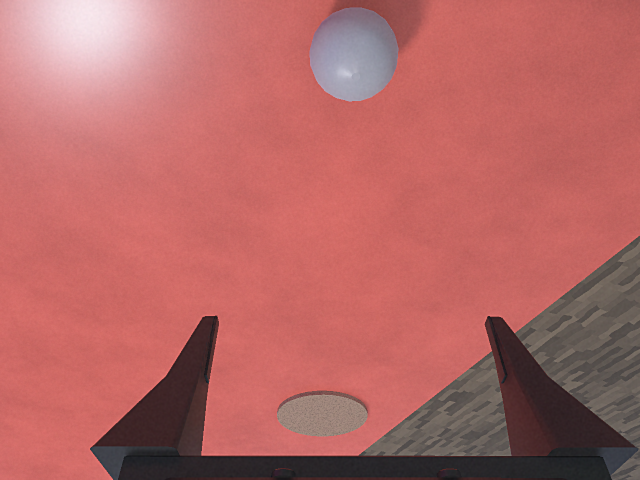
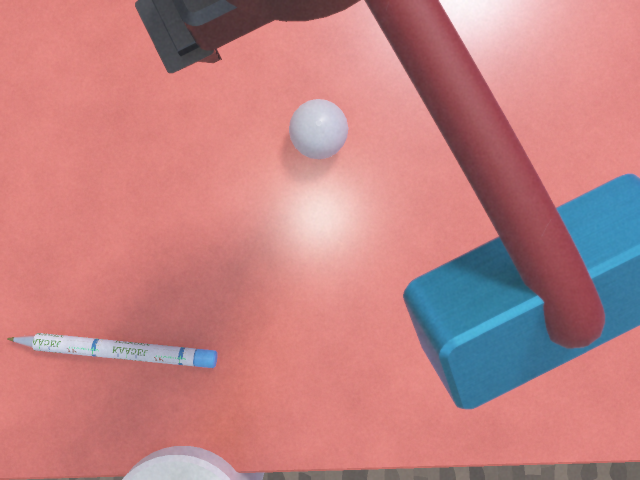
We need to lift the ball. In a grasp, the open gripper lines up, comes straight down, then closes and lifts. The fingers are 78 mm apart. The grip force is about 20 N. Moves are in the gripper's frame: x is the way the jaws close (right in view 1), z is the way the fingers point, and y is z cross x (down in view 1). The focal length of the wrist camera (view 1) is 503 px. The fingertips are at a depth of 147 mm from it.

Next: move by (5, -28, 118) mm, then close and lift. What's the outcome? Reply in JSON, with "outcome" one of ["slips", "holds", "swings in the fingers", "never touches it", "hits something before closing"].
{"outcome": "holds"}

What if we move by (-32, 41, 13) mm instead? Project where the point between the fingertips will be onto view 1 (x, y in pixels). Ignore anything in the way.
(258, 355)

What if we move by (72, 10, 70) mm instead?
(519, 192)
